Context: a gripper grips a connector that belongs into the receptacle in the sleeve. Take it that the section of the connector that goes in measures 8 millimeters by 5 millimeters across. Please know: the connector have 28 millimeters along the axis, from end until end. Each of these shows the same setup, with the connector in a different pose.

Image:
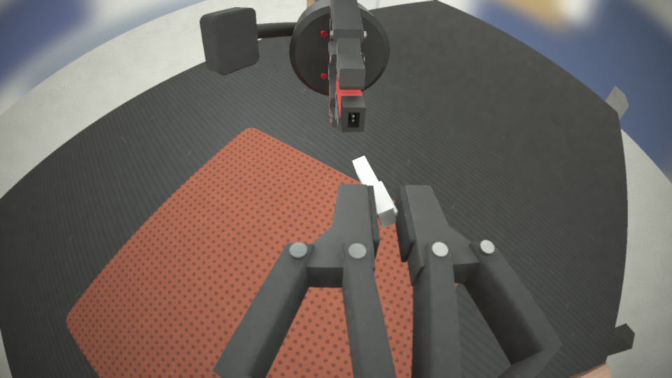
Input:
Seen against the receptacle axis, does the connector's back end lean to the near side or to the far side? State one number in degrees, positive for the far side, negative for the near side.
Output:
3
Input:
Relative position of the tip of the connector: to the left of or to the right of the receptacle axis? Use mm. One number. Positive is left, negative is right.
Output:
0.9
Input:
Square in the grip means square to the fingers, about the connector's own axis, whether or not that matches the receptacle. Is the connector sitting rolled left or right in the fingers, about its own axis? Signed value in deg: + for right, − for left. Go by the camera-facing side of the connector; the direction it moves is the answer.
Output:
-18
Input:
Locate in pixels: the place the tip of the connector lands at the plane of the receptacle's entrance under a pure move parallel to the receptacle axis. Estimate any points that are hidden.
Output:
[353, 127]
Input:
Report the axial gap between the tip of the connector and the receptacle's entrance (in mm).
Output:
27.4

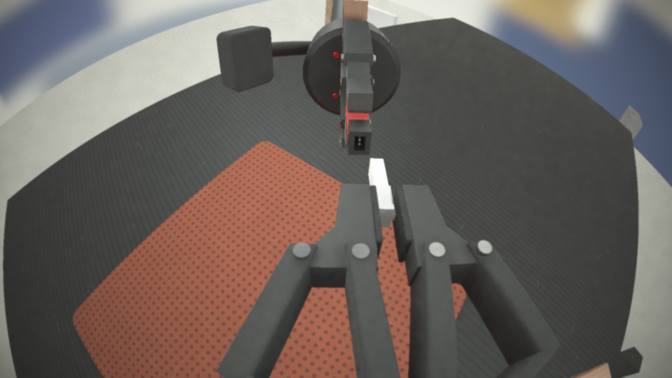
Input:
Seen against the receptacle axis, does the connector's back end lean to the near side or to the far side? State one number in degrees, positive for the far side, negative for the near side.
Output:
0
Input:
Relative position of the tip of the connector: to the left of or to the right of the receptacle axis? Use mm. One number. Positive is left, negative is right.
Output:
-5.5
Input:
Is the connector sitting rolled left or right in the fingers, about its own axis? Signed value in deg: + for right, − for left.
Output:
0
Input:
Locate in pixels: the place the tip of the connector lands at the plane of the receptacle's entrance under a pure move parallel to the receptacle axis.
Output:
[370, 134]
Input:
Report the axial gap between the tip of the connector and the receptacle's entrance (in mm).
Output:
24.3

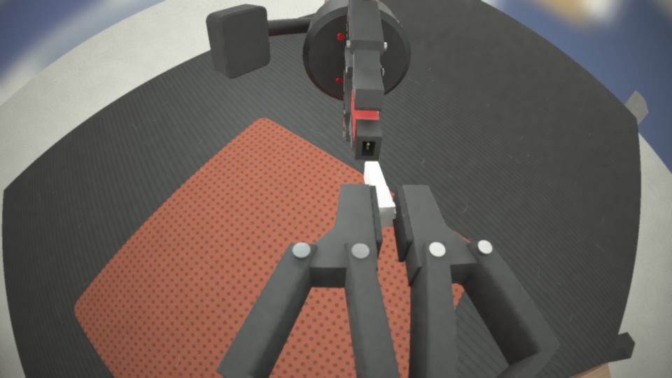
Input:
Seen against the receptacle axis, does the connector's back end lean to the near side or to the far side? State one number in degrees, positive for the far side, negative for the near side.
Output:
-10
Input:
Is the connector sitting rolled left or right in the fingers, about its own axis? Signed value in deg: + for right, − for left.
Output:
0
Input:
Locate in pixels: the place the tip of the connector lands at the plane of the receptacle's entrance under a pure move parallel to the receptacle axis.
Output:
[368, 152]
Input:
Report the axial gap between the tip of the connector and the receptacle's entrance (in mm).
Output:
10.2

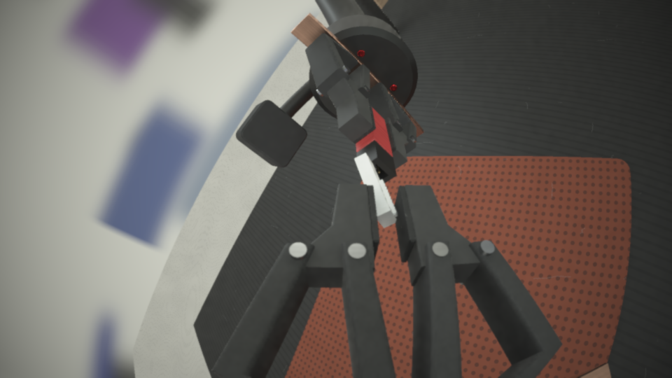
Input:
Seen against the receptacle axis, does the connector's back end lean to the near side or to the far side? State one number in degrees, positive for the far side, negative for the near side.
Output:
9
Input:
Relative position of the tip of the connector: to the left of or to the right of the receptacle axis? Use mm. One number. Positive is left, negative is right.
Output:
5.1
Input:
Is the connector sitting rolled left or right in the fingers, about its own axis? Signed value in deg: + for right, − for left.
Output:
-28
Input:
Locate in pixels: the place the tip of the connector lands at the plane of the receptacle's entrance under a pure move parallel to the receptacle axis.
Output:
[363, 158]
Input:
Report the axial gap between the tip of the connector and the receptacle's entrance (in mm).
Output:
1.3

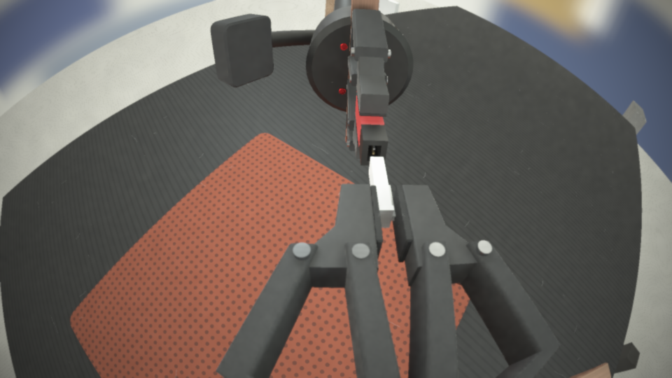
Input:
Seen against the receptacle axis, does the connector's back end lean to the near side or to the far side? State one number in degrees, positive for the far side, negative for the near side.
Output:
0
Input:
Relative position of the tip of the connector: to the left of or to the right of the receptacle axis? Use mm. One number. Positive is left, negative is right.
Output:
0.0
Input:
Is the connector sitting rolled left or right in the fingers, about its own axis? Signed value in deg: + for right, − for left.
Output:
0
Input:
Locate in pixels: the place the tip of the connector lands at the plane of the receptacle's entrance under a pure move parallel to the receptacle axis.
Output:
[374, 153]
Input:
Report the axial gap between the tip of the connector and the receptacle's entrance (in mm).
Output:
7.1

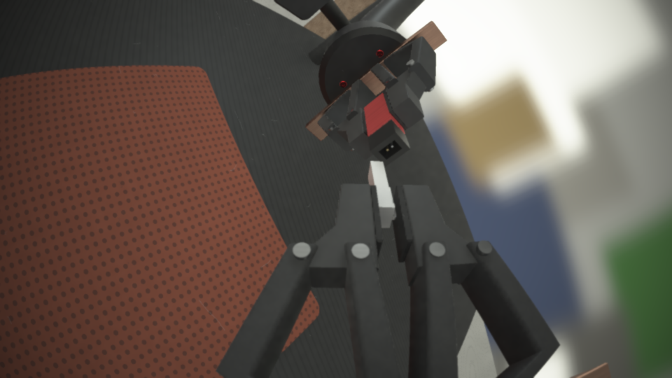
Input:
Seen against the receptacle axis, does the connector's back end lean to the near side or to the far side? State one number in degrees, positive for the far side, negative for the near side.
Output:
0
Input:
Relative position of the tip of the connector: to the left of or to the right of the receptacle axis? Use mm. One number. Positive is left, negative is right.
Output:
7.6
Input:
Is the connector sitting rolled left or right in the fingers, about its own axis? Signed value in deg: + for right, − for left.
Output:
2
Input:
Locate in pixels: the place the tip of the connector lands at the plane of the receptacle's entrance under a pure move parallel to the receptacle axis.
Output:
[374, 161]
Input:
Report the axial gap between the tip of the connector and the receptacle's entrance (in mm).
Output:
5.6

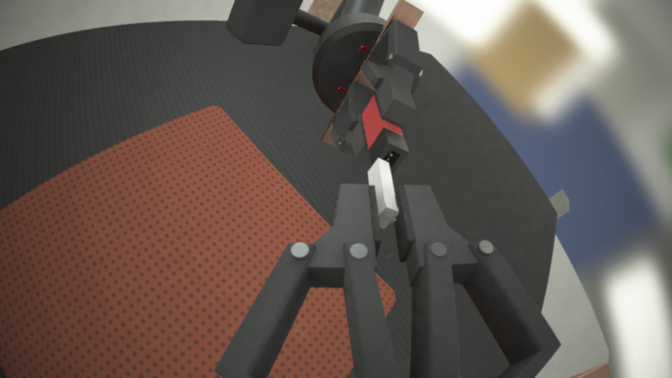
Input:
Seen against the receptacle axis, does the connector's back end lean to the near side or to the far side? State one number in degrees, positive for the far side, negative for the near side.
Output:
-2
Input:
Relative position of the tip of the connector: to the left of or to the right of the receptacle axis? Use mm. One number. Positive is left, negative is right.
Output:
5.6
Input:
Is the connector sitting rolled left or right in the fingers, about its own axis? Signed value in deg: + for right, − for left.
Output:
26
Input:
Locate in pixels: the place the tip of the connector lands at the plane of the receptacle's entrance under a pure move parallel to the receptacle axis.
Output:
[377, 161]
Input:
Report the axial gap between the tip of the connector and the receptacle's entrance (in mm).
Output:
3.5
